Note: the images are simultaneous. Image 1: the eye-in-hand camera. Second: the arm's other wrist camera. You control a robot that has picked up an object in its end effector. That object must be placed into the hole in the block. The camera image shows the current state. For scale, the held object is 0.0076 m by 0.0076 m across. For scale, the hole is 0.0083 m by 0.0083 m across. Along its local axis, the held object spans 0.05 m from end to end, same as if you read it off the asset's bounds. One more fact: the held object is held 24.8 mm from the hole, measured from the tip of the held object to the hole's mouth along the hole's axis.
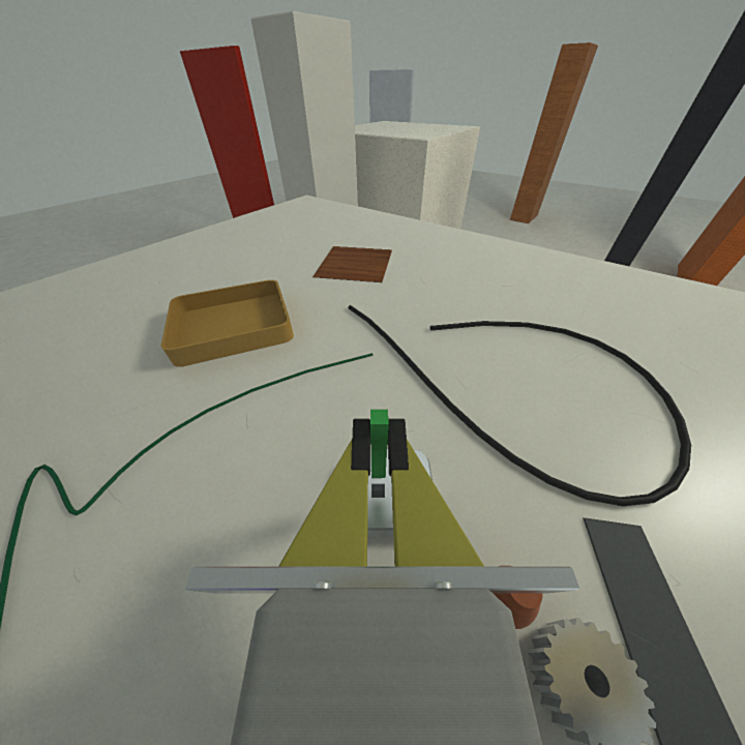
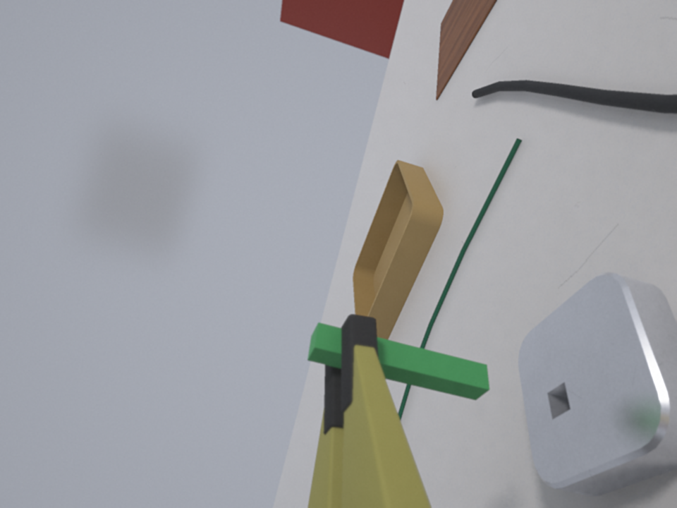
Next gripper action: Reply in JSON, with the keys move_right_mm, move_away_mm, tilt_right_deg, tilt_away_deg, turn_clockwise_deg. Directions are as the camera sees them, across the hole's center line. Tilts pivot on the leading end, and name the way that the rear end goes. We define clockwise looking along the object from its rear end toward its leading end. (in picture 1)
{"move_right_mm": 0.0, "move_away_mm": 0.1, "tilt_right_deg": 0, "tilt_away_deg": 0, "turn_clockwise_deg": 0}
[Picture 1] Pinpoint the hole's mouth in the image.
(378, 490)
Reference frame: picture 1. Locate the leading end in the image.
(378, 471)
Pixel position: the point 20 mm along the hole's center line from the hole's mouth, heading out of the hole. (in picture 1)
(378, 475)
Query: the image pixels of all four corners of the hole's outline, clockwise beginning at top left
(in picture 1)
(371, 483), (384, 483), (385, 497), (371, 497)
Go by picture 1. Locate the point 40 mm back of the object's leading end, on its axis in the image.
(379, 429)
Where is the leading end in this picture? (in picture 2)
(481, 382)
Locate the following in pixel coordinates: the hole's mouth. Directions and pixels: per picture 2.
(558, 400)
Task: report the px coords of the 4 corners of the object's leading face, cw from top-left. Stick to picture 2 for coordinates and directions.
(473, 375), (487, 364), (489, 389), (475, 400)
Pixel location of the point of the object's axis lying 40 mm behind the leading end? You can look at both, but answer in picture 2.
(347, 349)
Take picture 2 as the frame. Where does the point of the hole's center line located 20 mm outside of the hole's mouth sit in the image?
(496, 385)
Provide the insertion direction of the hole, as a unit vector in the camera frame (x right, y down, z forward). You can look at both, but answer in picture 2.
[0.95, 0.26, 0.16]
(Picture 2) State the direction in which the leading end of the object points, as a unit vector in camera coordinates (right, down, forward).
[0.95, 0.26, 0.16]
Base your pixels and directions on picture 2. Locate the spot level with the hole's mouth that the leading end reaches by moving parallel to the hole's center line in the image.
(558, 401)
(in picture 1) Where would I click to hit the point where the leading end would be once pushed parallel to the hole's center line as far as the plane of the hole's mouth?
(378, 490)
